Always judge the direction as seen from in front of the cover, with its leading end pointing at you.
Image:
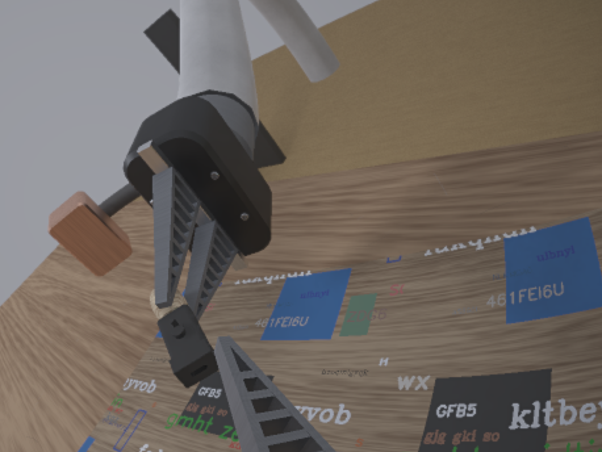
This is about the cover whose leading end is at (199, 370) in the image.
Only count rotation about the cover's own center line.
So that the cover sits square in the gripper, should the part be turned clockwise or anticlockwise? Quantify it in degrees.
6° anticlockwise
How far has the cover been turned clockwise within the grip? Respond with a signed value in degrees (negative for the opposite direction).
6
